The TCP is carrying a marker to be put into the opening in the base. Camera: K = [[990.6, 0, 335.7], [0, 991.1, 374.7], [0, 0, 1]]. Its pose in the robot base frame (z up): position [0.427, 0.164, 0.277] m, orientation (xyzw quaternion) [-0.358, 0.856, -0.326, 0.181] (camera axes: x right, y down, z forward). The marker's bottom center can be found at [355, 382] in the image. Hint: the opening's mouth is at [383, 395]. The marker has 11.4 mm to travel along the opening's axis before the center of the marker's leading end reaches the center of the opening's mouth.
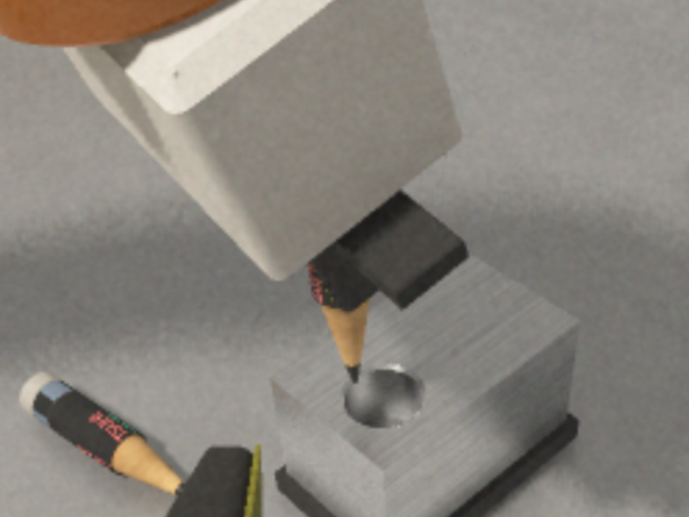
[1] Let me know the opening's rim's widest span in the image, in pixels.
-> 79 px
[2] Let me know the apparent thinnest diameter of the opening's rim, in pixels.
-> 58 px
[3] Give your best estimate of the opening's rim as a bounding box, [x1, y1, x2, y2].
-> [344, 367, 422, 425]
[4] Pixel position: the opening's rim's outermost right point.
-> [423, 392]
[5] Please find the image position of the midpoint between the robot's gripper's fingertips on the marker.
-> [336, 261]
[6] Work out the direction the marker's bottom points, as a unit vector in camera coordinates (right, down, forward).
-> [0.10, 0.71, 0.70]
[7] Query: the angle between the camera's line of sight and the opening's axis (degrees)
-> 42 degrees
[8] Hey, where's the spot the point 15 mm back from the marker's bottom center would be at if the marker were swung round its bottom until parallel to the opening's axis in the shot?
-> [351, 345]
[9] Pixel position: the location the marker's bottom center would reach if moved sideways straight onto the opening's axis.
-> [381, 369]
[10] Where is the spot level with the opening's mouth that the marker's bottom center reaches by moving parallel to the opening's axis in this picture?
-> [357, 408]
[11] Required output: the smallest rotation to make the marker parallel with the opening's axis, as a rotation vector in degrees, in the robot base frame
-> [0, -2, 0]
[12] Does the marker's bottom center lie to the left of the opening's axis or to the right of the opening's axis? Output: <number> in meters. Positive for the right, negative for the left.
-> -0.0080
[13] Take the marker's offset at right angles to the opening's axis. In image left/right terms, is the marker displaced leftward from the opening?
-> Yes
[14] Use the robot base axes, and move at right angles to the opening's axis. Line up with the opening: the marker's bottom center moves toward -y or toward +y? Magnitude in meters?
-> -y, 0.0089 m
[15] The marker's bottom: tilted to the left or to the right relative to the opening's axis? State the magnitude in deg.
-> Right, 1 degree
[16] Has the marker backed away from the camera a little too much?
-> No
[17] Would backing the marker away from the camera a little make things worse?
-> No
